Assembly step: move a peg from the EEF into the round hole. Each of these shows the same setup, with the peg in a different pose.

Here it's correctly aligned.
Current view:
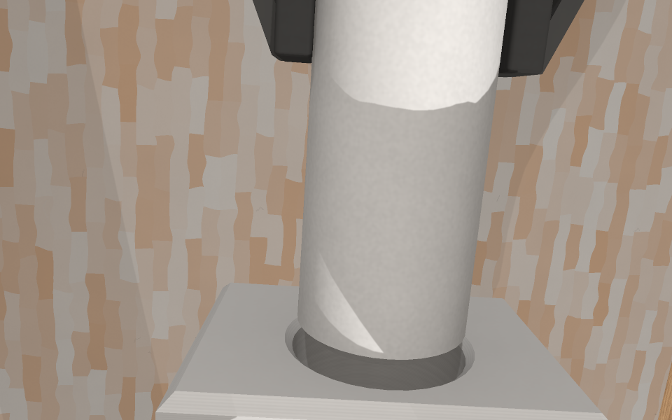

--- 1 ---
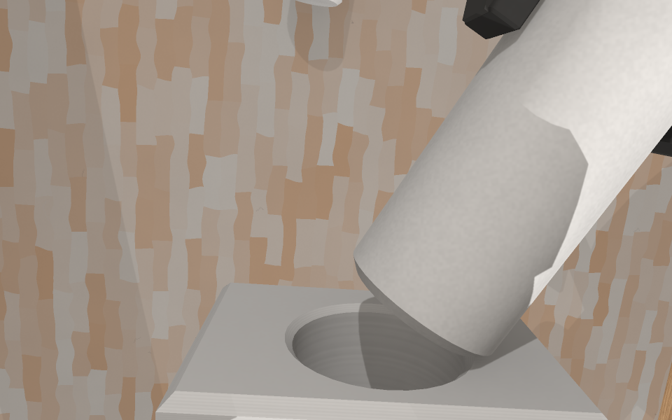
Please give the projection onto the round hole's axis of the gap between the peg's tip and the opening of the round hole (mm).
6.5 mm

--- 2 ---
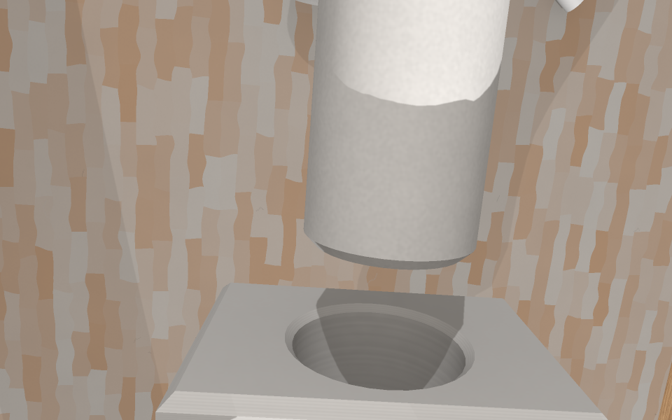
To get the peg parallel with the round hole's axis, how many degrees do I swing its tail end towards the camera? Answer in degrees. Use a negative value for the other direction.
0
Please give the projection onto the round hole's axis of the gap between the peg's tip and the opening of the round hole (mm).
17.5 mm

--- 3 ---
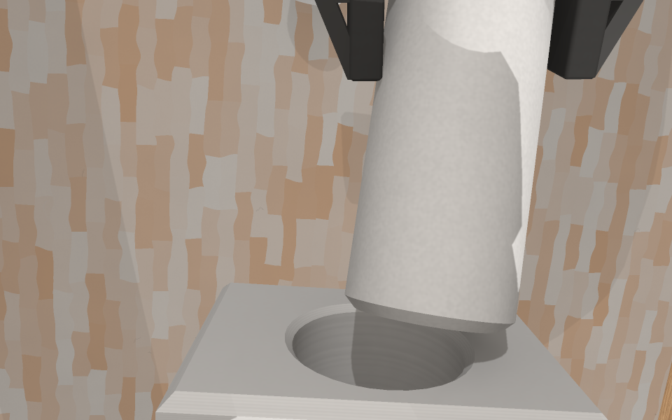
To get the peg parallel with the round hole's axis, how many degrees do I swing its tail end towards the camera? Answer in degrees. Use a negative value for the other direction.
17
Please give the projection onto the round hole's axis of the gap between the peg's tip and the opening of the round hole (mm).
5.2 mm

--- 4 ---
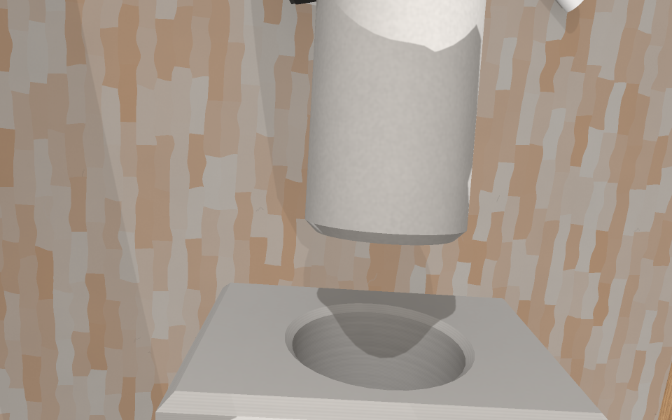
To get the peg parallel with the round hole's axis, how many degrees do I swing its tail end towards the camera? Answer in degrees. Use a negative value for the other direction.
6
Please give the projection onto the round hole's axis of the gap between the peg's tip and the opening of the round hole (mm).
18.2 mm
